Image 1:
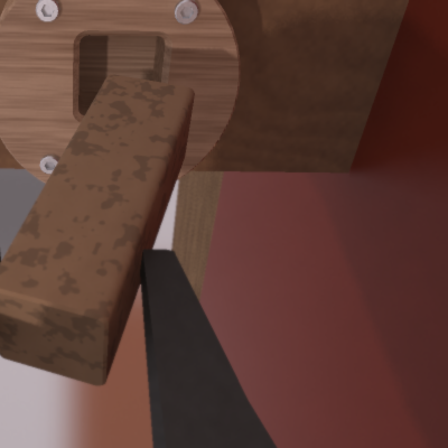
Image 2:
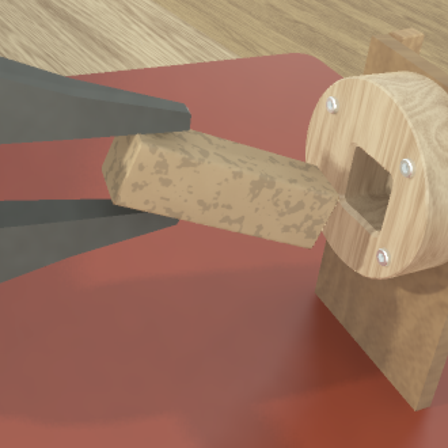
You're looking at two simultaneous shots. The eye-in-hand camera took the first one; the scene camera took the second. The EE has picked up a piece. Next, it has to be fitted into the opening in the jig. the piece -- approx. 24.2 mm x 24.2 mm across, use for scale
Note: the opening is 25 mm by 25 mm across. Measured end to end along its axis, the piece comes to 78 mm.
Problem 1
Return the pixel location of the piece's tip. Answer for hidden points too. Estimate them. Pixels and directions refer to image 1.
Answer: (147, 118)
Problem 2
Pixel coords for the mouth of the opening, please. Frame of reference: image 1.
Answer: (120, 80)
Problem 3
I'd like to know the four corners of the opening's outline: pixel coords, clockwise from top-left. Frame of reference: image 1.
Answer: (79, 36), (166, 38), (157, 119), (78, 118)
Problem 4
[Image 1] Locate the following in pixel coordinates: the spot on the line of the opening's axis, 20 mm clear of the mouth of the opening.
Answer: (124, 107)
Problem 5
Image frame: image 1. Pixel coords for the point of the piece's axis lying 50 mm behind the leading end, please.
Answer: (91, 241)
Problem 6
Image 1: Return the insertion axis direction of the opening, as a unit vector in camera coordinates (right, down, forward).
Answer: [0.00, -0.62, 0.78]
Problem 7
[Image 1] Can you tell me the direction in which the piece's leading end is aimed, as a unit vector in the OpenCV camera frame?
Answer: [0.33, -0.71, 0.62]
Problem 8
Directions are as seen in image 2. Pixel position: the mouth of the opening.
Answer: (364, 189)
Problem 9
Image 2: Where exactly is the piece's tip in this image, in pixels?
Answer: (313, 206)
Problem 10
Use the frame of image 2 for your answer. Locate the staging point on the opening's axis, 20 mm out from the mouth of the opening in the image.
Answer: (319, 197)
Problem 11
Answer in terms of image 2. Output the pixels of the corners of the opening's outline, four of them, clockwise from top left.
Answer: (352, 144), (391, 178), (376, 235), (339, 199)
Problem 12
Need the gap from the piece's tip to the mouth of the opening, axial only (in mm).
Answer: 19.1 mm
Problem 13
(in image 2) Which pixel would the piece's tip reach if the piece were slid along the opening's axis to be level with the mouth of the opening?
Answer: (355, 198)
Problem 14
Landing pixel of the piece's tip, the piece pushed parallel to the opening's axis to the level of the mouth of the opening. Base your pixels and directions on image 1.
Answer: (141, 91)
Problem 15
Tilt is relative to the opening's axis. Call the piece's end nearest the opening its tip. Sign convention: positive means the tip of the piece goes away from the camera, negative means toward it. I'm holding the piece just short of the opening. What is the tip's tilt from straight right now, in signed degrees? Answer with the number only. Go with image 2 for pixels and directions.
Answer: 4
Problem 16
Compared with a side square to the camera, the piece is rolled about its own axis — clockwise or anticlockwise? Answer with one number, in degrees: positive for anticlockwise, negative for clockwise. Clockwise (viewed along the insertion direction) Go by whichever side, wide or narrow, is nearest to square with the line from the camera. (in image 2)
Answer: -25
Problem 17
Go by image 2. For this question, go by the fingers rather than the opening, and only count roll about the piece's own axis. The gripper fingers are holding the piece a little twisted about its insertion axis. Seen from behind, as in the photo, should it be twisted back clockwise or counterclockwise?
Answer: Clockwise
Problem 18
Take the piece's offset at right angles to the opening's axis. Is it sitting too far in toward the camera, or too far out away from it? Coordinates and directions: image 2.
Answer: Too far out away from it
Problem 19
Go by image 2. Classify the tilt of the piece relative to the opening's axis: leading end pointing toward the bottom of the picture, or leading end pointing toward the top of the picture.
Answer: down
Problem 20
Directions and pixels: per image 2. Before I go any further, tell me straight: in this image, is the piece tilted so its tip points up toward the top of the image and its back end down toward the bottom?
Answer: No
